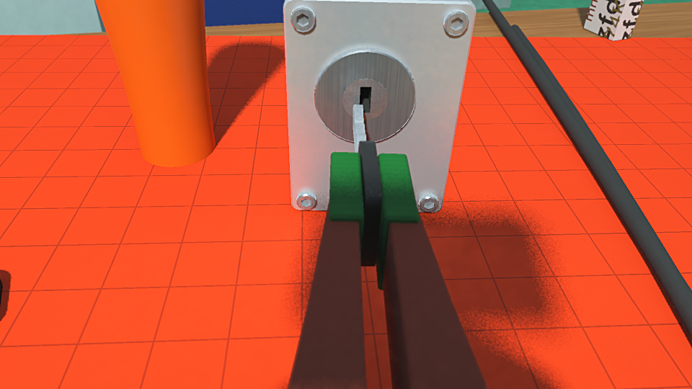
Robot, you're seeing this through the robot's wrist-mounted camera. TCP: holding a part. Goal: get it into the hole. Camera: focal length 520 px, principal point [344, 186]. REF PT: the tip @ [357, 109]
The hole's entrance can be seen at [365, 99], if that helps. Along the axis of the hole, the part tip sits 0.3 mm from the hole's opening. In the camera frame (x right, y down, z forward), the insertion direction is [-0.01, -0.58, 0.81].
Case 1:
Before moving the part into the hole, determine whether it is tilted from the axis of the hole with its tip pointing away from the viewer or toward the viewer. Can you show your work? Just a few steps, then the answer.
Tip at [357, 109]
50 mm back along its center line: [368, 220]
If it were straight, that would be at [362, 211]
The difference has a component of 10.1 px away from the viewer
At about 3.38 px/mm, that's 10.1 / 3.38 = 3.0 mm
Its back end leans asin(3.0 / 50) = 3° that way, so its tip points toward the viewer
=> Toward
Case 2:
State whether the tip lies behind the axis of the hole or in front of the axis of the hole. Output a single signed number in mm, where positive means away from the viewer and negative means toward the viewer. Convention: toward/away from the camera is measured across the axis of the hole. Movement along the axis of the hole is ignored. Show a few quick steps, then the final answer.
Tip at [357, 109], hole at [365, 99]
Gap along the axis ≈ 0.3 mm
Pushed straight in, it lands at [357, 109]
Its miss has a component of 9.1 px away from the viewer
Scale that way ≈ 2.96 px/mm
Offset = 9.1 / 2.96 = 3.1 mm
=> +3.1
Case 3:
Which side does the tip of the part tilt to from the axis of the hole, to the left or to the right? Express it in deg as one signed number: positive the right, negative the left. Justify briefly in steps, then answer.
Tip at [357, 109]
50 mm back along its center line: [368, 220]
If it were straight, that would be at [362, 211]
The difference has a component of 5.0 px to the right
At about 4.34 px/mm, that's 5.0 / 4.34 = 1.2 mm
Its back end leans asin(1.2 / 50) = 1° that way, so its tip points to the left
=> -1
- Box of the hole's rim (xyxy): [359, 86, 371, 112]
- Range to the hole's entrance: 16.0 cm
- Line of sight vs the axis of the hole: 26°
